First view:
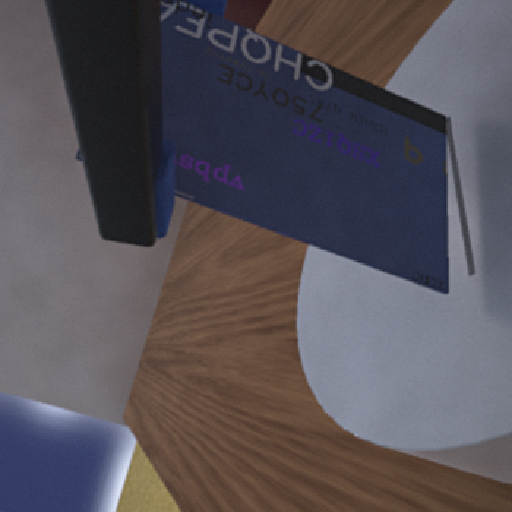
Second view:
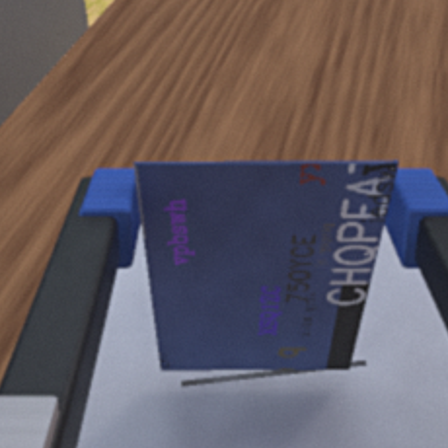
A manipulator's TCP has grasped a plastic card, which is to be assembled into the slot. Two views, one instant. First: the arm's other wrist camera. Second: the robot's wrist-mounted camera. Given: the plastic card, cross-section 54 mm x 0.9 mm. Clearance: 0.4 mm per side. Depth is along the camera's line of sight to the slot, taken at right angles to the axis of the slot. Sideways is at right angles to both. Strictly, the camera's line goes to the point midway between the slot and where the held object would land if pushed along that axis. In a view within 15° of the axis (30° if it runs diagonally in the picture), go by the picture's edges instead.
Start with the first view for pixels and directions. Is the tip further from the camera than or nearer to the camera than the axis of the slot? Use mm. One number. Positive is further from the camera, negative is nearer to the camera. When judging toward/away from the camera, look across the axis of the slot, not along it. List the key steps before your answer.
The first view: tip at (446, 198), slot at (458, 188)
The second view: tip at (255, 369), slot at (274, 373)
Let g be the gap along the axis, d the offset away from the first view's camera, and s the offset downward in the first view
s ≈ 3.0 mm
In the first view it looks 0.9 mm out along the axis: 0.83 g + 0.55 d - 0.01 s = 0.9
In the second view it looks -5.7 mm across the axis (right is positive): 0.66 d - 0.76 s = -5.7
Solving: g = 4.6 mm, d = -5.2 mm
Answer: -5.2
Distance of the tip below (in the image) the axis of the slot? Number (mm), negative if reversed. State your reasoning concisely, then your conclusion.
Tip at (446, 198), slot at (458, 188)
Gap along the axis ≈ 4.6 mm
Pushed straight in, it lands at (462, 204)
Its miss has a component of 14.0 px toward the bottom of the picture
Scale that way ≈ 4.66 px/mm
Offset = 14.0 / 4.66 = 3.0 mm
Answer: 3.0
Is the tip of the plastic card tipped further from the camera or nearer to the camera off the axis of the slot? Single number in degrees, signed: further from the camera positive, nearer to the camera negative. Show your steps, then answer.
If it were straight, the plastic card would be seen about 57° from end-on
It's seen about 57° from end-on
Its tail end leans 57 - 57 = 0°
Answer: 0
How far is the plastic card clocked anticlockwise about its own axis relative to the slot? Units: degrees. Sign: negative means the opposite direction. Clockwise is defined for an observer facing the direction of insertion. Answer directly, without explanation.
-6
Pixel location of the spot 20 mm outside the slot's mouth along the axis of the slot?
(390, 160)
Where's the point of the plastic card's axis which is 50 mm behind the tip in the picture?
(261, 123)
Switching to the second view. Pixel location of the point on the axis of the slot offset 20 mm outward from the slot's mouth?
(278, 337)
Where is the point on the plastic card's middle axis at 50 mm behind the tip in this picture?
(260, 266)
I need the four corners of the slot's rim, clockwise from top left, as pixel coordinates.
(183, 380), (363, 360), (365, 365), (183, 386)
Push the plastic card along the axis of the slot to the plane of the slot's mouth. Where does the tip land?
(254, 376)
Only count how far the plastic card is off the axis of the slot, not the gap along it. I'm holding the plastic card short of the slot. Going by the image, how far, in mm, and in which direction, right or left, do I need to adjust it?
5.8 mm, right
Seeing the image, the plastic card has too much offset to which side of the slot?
The left
